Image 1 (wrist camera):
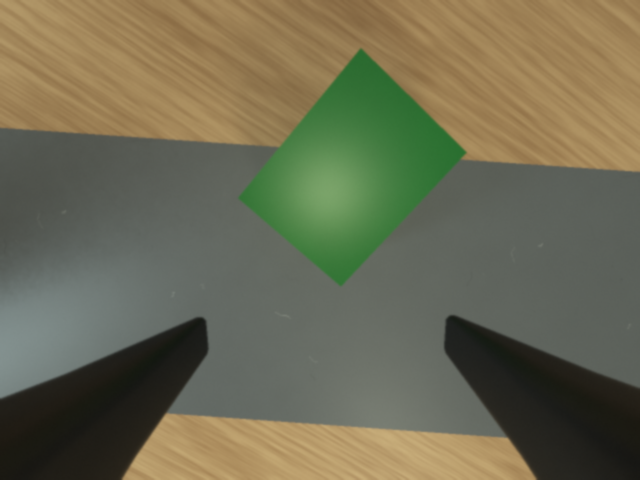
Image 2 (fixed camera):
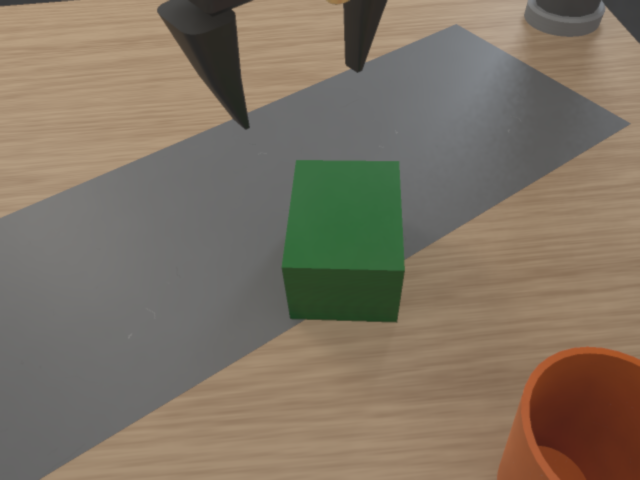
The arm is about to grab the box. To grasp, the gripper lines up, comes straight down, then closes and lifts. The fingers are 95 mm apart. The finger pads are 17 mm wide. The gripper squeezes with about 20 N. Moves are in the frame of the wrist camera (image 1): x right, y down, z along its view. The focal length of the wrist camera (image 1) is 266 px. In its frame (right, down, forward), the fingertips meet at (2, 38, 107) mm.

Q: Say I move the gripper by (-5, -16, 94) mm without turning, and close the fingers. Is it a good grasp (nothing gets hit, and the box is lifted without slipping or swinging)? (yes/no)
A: no

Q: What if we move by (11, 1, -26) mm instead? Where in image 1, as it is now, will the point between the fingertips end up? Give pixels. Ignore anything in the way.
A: (364, 369)

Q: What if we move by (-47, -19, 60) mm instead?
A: (248, 269)
